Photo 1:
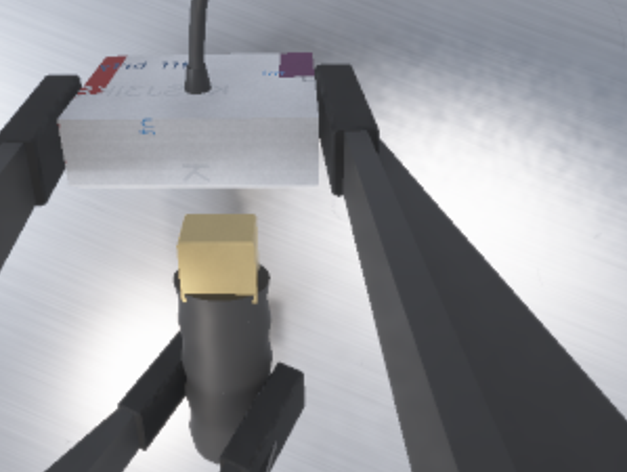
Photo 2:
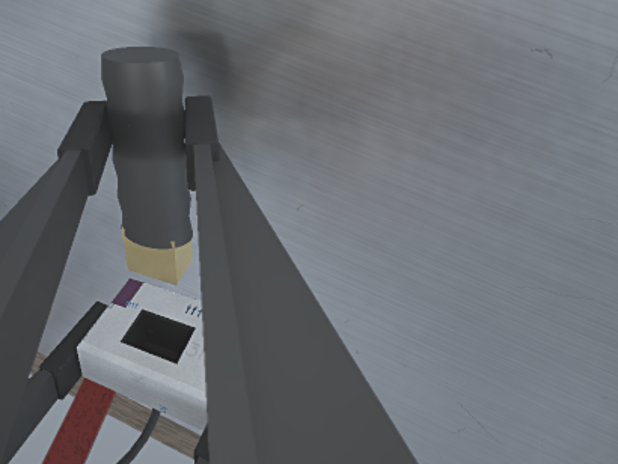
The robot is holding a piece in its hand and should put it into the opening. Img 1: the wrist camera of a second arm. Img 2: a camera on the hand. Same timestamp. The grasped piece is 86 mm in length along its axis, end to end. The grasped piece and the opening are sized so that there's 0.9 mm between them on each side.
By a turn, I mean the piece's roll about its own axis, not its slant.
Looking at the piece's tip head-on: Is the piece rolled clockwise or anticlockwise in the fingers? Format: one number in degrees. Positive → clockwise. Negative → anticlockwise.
-25.4

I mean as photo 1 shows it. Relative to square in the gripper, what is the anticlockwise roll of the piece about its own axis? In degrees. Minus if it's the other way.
25.4
